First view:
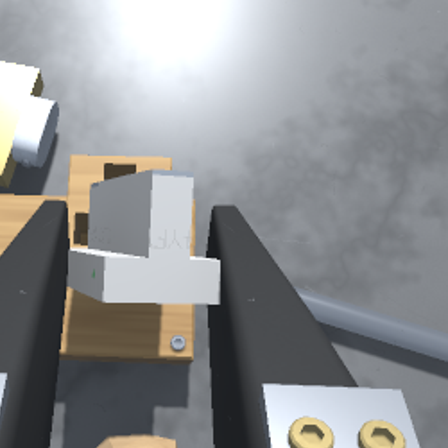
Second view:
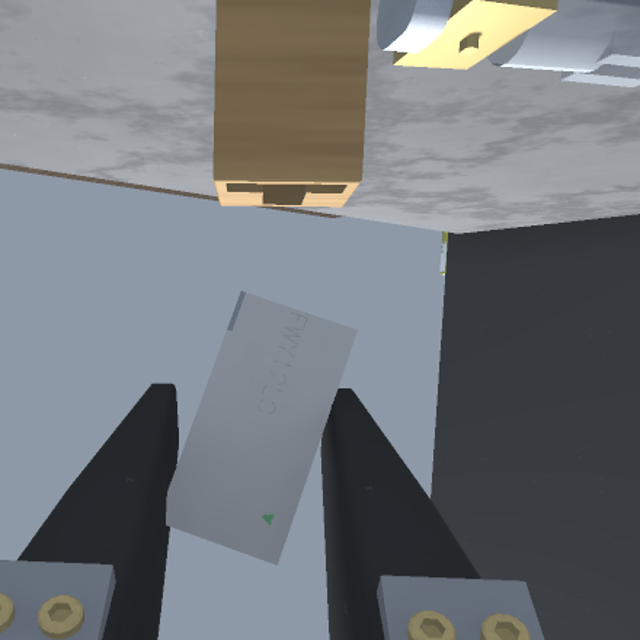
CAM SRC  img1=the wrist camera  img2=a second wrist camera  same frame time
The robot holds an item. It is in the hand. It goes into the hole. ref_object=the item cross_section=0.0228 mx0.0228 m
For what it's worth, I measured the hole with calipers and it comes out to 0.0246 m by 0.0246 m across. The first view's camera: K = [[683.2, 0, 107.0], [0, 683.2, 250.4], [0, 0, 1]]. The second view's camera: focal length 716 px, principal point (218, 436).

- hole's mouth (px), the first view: (118, 204)
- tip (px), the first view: (103, 233)
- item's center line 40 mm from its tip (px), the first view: (159, 236)
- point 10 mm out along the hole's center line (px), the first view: (117, 191)
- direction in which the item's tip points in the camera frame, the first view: [-0.26, -0.04, 0.97]
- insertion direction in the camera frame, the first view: [0.04, 0.26, 0.96]
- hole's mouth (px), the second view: (284, 195)
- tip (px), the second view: (294, 328)
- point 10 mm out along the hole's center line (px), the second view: (282, 242)
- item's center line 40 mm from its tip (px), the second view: (227, 516)
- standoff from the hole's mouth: 0.0288 m
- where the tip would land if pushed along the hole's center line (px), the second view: (299, 178)
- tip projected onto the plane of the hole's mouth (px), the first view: (108, 263)

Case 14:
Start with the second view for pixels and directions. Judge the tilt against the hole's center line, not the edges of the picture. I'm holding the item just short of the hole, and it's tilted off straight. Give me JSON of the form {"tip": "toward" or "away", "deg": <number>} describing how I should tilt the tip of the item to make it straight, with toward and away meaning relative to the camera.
{"tip": "toward", "deg": 18}

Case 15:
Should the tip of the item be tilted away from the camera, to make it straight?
No

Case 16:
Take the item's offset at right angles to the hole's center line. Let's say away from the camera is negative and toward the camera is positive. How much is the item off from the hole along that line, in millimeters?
+17.2 mm

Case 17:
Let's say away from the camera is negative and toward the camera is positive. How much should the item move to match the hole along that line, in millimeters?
-17.2 mm

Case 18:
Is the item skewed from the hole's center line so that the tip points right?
yes

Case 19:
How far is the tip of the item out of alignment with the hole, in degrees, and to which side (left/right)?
17 degrees, right

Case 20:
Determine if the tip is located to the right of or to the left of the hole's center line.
right

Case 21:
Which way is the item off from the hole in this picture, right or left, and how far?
Right, 3.1 mm

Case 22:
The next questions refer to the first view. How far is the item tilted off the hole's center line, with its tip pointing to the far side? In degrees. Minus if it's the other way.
19

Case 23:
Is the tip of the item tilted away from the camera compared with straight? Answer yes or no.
yes
